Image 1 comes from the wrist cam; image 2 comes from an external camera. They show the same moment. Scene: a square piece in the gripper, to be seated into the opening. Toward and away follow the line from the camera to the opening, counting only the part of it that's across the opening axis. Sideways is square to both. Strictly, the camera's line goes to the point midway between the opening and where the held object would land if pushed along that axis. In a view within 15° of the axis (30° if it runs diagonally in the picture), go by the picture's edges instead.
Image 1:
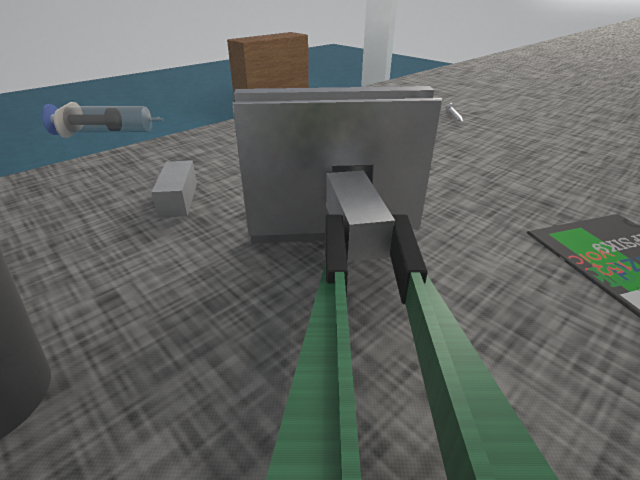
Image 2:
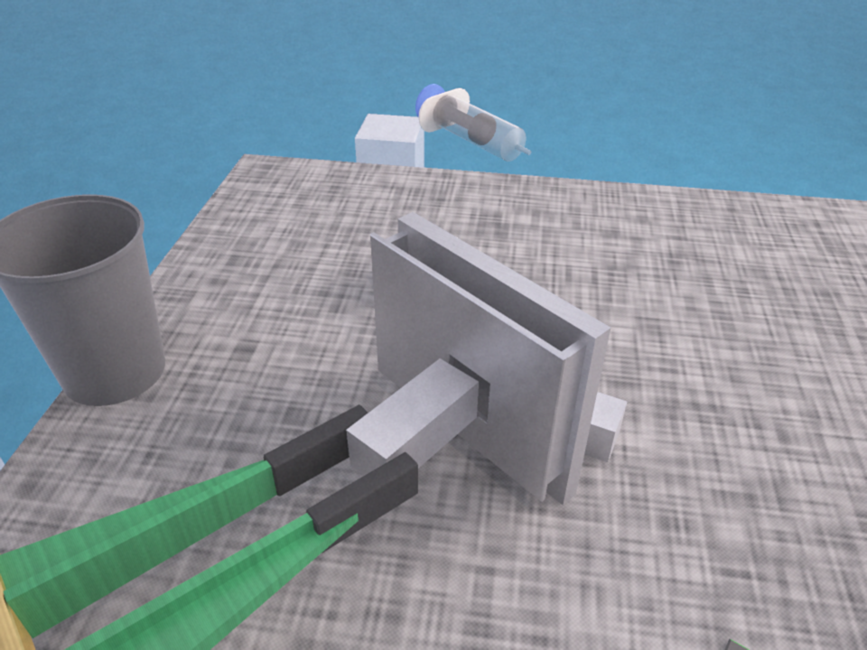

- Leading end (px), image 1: [344, 188]
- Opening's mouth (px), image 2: [468, 389]
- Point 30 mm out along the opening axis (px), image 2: [402, 432]
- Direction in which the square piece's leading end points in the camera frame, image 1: [-0.18, -0.56, 0.81]
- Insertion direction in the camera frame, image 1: [-0.07, -0.57, 0.82]
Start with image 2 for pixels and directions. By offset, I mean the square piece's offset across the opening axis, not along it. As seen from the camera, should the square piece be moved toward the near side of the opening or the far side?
near
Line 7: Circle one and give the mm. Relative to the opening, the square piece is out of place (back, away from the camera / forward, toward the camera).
Back, away from the camera, 3.3 mm
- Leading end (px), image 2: [458, 387]
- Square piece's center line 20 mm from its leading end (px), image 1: [354, 209]
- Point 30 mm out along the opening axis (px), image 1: [362, 217]
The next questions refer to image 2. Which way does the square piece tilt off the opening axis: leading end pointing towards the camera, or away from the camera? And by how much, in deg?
3 degrees away
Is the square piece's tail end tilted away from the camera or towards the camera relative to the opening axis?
Towards
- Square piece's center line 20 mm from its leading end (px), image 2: [419, 419]
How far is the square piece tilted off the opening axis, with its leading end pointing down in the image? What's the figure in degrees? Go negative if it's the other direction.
-5
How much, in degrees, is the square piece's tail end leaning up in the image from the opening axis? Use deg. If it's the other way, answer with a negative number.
-5
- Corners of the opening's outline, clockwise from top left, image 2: [449, 354], [489, 383], [486, 423], [448, 394]
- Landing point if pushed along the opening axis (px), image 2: [460, 386]
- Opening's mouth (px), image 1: [352, 184]
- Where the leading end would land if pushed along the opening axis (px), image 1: [344, 187]
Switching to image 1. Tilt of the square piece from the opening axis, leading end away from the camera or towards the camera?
Towards
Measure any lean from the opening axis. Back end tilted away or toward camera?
away
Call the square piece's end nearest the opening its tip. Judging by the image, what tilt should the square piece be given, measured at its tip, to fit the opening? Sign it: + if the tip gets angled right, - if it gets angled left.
6°
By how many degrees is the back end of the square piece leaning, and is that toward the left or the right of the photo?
6°, toward the right.
